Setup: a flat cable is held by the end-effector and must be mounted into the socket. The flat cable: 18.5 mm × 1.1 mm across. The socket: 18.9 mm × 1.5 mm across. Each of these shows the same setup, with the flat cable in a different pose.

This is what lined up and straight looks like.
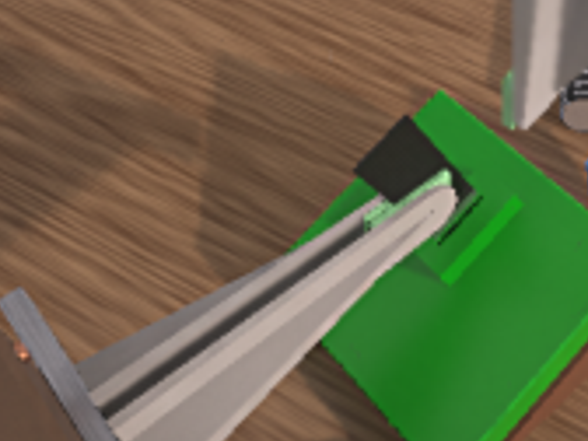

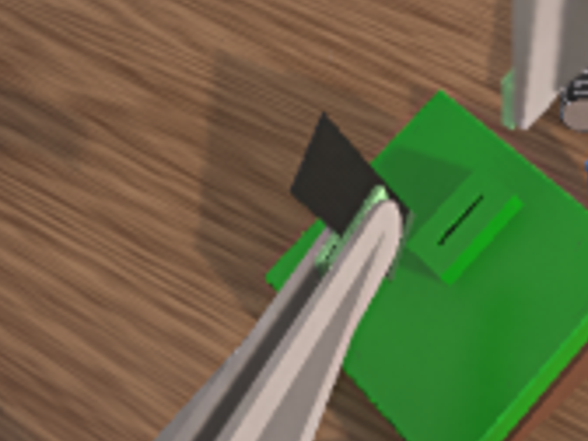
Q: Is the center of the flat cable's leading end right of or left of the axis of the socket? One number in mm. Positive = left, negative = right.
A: 6.6

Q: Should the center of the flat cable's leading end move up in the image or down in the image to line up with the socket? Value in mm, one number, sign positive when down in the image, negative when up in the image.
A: -15.7

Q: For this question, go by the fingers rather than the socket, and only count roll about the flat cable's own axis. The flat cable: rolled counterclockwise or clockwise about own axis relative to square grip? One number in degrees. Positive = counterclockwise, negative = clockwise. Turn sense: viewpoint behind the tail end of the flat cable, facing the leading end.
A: 0.0

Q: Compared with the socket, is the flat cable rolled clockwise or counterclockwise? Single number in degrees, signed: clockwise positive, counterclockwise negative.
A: -29.1

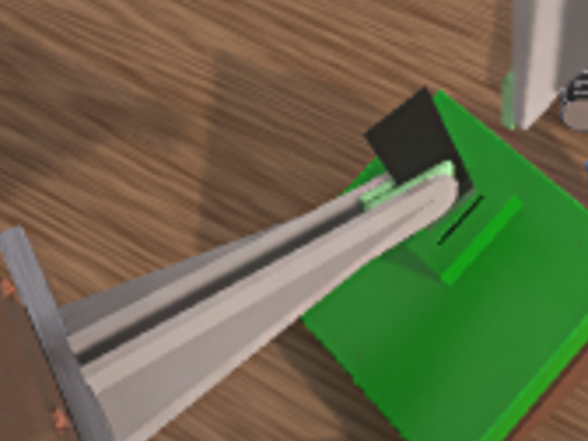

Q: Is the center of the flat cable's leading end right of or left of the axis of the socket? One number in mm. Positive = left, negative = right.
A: -0.1

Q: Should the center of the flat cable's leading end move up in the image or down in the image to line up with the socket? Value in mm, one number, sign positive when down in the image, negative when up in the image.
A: 0.1

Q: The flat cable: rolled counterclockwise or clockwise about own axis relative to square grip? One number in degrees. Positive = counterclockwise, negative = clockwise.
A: 1.6

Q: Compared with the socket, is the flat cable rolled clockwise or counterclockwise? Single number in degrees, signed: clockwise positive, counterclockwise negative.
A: 5.7

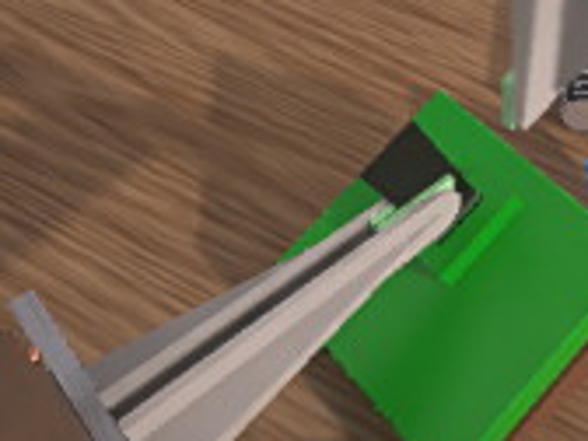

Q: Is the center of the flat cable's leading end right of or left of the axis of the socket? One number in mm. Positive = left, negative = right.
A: 0.0

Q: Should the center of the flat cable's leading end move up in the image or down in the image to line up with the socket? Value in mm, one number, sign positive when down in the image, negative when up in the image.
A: 0.0

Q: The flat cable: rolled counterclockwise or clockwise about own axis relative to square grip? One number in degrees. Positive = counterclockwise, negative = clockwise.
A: 0.0

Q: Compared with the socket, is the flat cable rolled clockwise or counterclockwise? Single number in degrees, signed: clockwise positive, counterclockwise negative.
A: 0.0

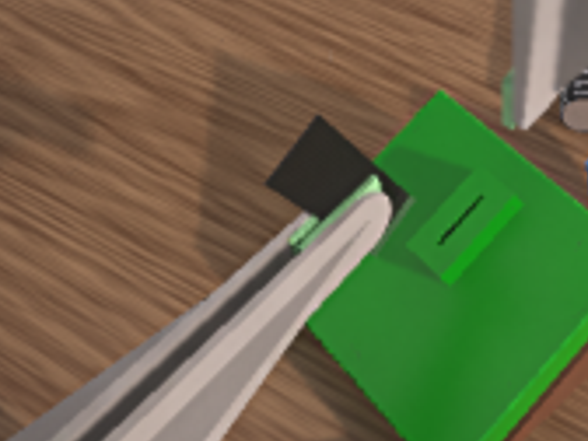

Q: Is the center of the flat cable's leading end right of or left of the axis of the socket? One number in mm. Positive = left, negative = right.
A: 10.6

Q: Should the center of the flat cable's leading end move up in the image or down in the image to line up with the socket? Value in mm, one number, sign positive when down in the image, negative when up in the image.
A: -8.9

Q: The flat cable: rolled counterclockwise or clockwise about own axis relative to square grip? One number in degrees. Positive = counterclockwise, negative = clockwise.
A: -2.6

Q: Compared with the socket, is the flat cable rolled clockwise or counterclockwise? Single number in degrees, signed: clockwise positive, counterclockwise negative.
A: -8.5

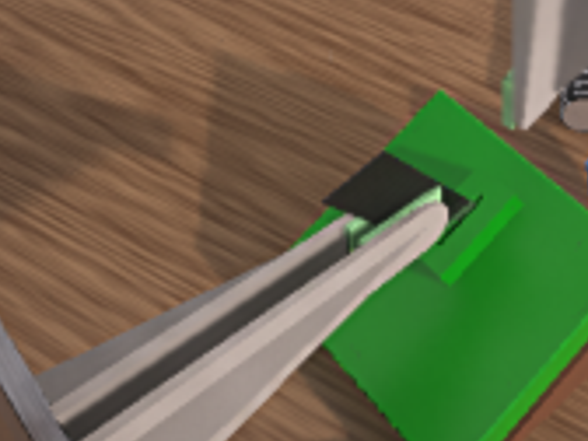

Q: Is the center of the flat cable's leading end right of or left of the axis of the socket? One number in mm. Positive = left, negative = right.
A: -0.3

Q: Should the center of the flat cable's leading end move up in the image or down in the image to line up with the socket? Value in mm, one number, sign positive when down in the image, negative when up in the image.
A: -4.4

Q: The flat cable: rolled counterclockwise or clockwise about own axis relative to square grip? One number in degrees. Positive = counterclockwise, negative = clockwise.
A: -12.5

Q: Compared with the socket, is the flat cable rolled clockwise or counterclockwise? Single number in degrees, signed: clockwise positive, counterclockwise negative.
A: 12.4

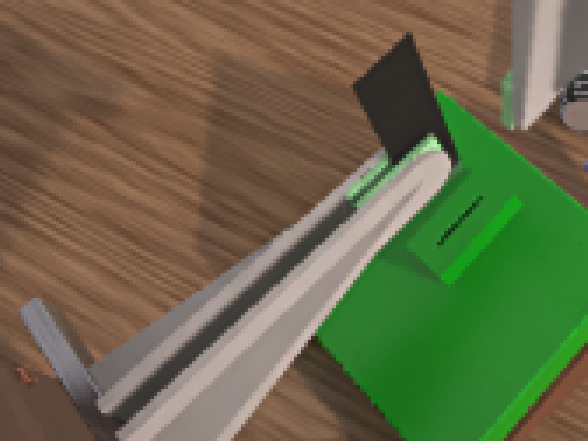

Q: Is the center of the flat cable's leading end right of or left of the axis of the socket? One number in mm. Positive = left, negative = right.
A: -0.9

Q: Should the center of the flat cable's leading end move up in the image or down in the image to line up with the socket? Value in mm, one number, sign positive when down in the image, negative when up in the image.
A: 2.4

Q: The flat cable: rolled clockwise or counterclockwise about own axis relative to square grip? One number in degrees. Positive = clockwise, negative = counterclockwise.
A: -4.7

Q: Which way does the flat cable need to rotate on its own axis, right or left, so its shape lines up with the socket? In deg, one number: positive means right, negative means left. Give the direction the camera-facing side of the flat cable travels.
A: -5.1

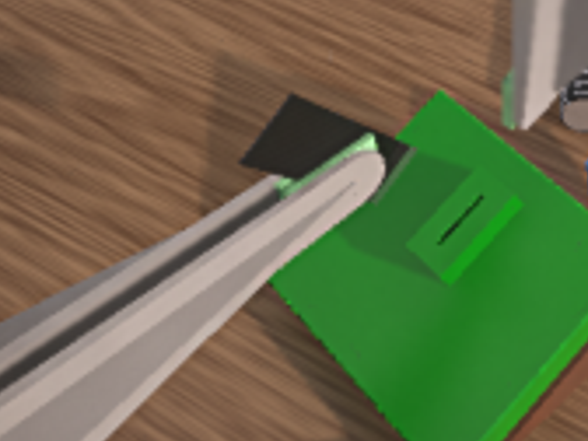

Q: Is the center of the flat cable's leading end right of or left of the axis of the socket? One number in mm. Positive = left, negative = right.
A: 8.3

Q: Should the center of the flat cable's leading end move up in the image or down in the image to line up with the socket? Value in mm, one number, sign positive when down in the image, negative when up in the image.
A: 3.4

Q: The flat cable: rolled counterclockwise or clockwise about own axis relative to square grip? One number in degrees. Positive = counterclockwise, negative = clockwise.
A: -0.2

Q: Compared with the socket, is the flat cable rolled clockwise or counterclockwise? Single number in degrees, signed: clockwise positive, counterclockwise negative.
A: -1.0
